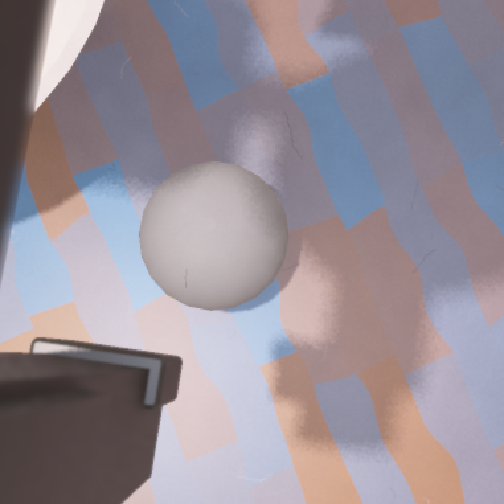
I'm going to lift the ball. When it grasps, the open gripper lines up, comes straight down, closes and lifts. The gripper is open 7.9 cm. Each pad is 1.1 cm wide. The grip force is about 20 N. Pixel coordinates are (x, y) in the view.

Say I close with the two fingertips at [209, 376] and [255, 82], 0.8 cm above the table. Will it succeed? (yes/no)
yes
